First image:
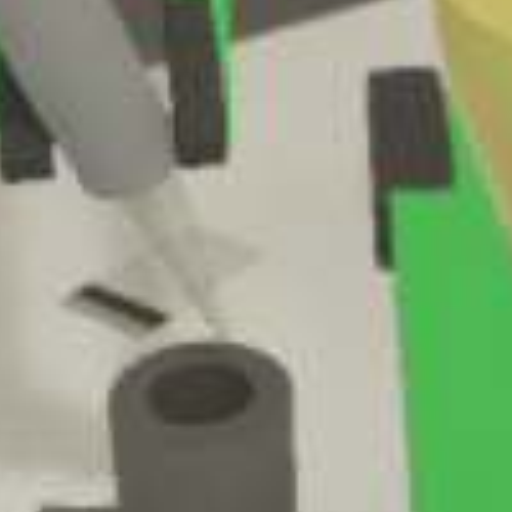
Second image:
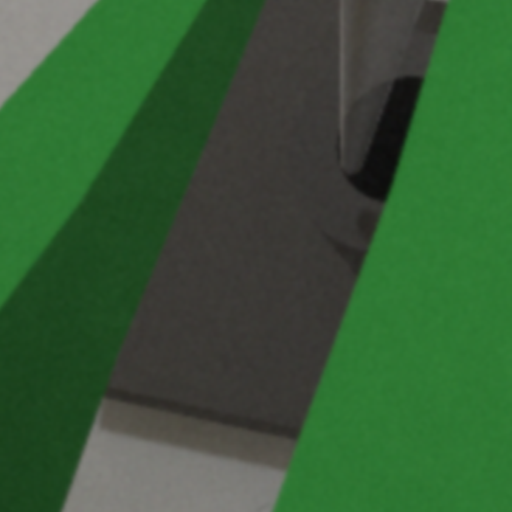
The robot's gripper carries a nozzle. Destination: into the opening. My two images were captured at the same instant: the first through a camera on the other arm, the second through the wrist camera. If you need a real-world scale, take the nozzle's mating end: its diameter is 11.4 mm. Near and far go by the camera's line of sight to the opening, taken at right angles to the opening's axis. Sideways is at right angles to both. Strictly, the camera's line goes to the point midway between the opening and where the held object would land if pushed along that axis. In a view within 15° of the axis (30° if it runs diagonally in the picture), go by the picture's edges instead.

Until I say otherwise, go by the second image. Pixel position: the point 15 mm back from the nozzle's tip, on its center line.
(366, 80)

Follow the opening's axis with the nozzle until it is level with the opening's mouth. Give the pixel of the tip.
(363, 184)

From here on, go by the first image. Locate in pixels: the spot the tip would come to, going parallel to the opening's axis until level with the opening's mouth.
(226, 368)

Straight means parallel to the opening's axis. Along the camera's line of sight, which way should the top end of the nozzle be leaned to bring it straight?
Away from the camera

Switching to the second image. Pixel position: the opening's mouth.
(403, 138)

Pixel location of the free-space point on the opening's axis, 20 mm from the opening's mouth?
(368, 73)

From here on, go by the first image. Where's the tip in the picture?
(224, 333)

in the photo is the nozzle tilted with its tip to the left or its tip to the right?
right

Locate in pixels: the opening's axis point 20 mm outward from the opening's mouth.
(193, 280)

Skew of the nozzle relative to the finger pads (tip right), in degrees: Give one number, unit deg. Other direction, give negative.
17

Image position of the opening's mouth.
(200, 393)

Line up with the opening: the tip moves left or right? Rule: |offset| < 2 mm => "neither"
Left

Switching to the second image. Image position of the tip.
(350, 165)

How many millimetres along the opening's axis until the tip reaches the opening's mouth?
7 mm

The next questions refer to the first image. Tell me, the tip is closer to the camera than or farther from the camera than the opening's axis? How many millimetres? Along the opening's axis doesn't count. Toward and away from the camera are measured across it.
6 mm farther

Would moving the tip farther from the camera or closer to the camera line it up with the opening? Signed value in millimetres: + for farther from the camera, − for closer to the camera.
-6
